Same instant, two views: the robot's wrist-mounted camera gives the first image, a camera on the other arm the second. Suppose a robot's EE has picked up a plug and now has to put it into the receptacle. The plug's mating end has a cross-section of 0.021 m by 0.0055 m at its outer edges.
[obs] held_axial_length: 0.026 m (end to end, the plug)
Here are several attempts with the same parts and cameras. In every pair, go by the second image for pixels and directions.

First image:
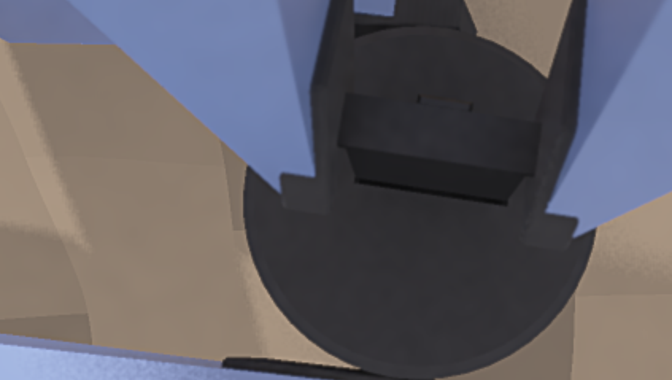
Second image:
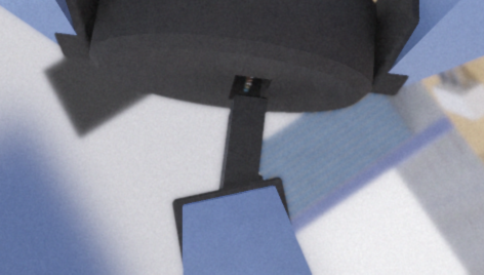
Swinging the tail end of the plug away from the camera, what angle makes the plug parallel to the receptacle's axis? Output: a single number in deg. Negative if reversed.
0.0
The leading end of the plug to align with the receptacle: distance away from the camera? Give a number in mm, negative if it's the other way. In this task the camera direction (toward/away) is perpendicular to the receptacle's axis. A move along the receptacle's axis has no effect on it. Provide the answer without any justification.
0.0
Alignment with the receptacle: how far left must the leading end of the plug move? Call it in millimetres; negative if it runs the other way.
0.0
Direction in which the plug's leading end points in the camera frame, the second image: [0.11, -0.95, 0.30]

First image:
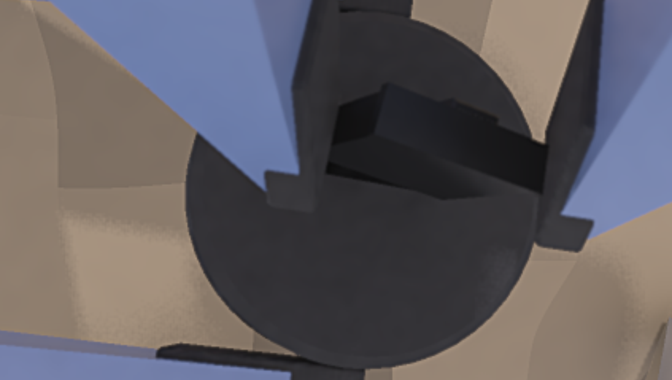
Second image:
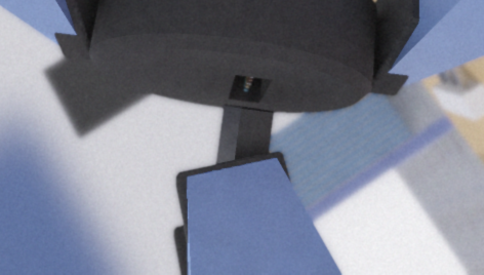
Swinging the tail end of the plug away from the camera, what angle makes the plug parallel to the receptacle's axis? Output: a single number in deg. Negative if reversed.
-10.7
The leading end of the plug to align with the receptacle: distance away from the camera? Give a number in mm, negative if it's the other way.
1.9
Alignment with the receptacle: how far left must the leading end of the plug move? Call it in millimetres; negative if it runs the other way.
0.1
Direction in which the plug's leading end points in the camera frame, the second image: [0.13, -0.99, 0.12]

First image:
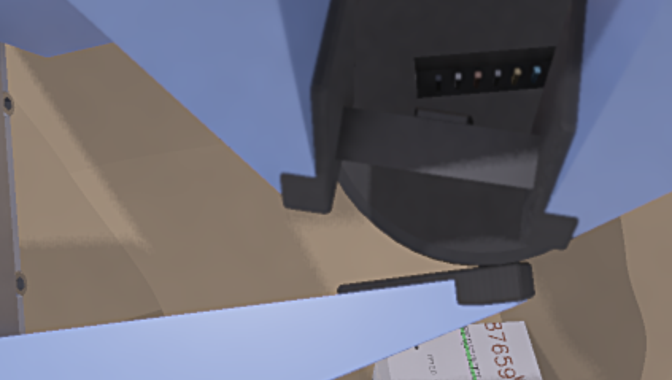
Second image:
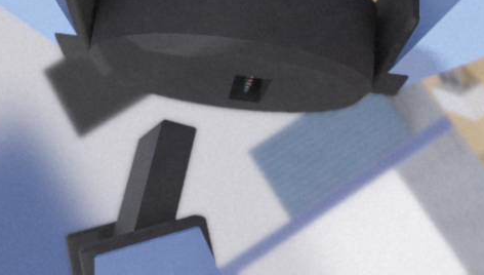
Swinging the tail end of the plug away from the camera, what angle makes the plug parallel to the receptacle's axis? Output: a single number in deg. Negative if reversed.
3.7
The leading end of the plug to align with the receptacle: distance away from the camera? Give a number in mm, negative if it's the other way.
7.2
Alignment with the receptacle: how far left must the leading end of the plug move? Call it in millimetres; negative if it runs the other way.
-13.0
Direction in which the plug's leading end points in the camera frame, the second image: [0.19, -0.91, 0.37]

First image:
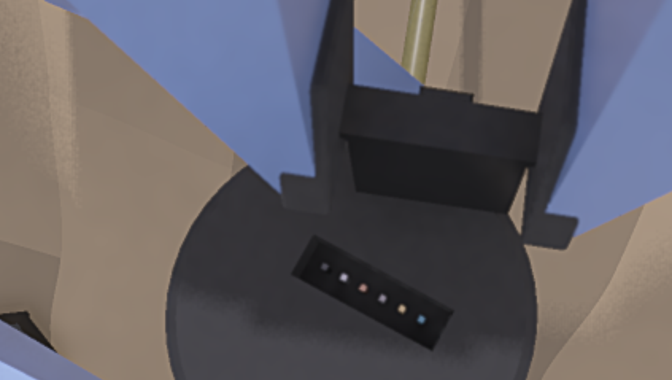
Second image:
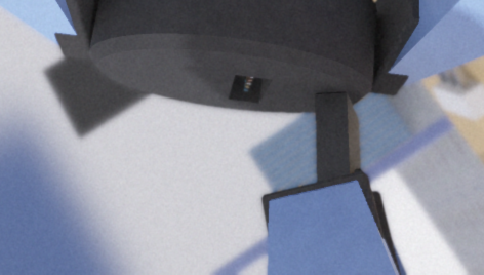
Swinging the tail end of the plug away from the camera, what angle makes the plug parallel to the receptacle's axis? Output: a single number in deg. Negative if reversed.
2.5
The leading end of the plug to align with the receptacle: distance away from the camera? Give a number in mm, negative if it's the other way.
-2.6
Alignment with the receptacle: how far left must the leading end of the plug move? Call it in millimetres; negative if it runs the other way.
16.6
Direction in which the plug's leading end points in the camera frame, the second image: [0.00, -0.94, 0.34]

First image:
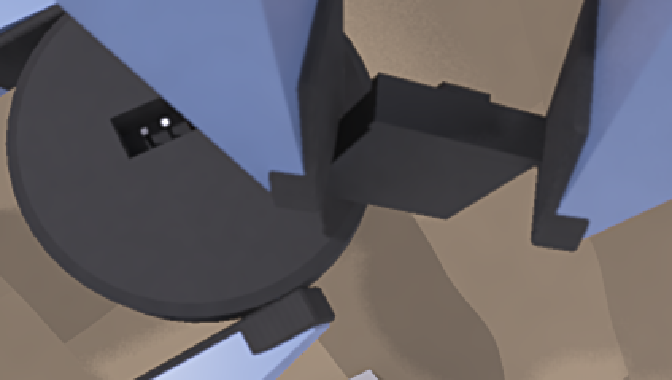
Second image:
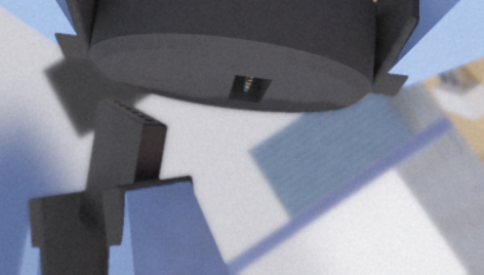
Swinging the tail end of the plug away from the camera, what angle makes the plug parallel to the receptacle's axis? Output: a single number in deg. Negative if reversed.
-20.7
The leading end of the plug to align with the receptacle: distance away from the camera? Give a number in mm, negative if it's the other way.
-17.3
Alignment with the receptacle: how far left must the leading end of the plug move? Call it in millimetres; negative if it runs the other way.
-21.1
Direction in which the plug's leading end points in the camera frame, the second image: [0.17, -0.98, -0.05]

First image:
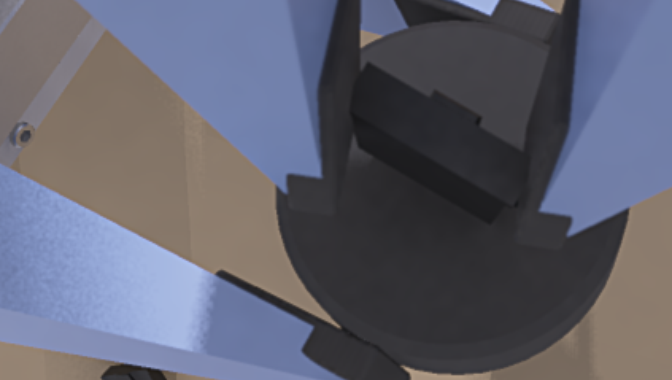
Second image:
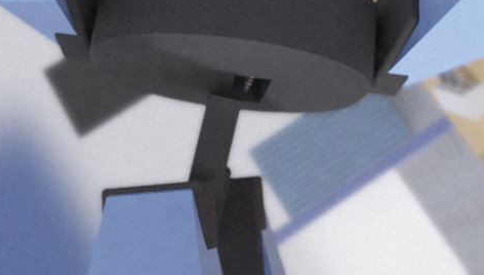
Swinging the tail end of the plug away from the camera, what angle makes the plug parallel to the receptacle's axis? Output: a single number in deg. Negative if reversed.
-10.3
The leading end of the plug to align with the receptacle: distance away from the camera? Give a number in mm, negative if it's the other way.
3.2
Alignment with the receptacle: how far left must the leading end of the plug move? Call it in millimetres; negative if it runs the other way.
-4.1
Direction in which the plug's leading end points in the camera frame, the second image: [0.22, -0.97, 0.13]
